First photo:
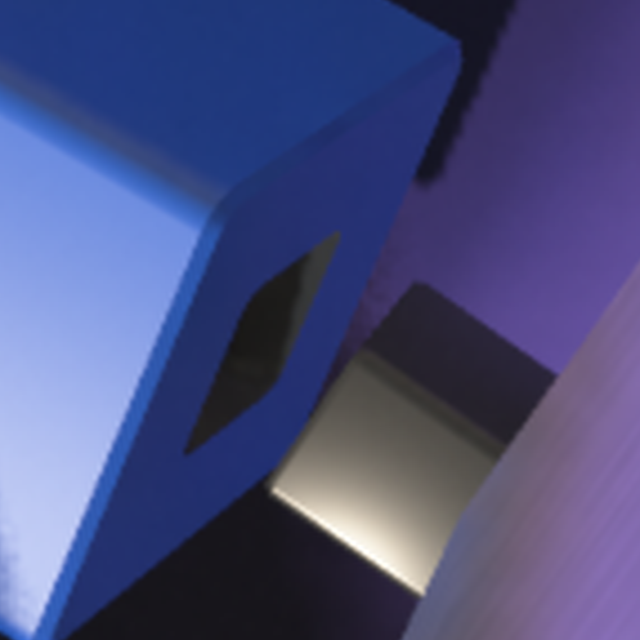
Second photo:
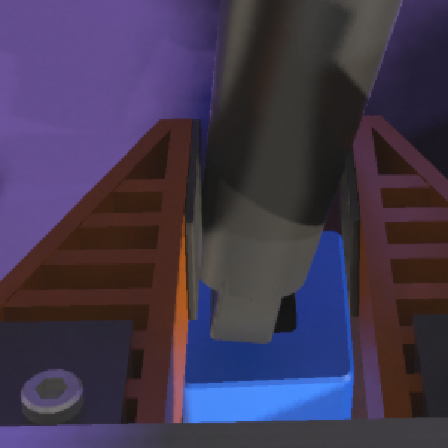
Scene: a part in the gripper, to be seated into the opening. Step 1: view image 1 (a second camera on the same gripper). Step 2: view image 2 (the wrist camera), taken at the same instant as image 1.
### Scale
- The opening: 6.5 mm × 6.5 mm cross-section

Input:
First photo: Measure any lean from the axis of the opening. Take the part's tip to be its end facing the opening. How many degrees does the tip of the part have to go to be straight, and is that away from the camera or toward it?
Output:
11.2°, away from the camera
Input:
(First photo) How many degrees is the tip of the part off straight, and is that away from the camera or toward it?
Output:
11.2°, toward the camera
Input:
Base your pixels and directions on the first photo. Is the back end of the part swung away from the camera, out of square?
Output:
Yes
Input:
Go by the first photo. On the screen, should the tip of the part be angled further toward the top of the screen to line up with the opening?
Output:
No
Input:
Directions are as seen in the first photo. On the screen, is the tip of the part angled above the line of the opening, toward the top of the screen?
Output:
Yes
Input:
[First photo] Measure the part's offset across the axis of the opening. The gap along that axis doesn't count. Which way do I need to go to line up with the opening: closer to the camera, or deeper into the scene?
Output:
Deeper into the scene.
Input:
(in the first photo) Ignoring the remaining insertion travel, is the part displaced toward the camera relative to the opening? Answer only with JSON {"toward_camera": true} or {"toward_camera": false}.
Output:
{"toward_camera": true}
